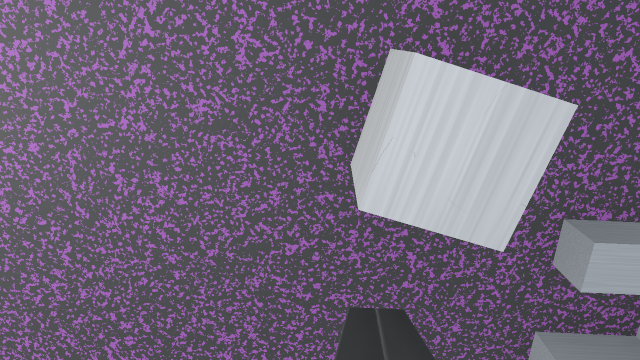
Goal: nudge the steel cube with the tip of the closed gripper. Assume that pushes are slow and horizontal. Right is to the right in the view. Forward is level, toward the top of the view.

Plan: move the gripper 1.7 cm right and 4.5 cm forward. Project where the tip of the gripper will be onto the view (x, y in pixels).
(465, 139)

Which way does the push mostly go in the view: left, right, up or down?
up

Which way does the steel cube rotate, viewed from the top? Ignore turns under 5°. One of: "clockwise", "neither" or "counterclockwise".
counterclockwise

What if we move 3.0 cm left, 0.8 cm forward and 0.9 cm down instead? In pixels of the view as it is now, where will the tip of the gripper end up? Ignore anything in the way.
(255, 270)
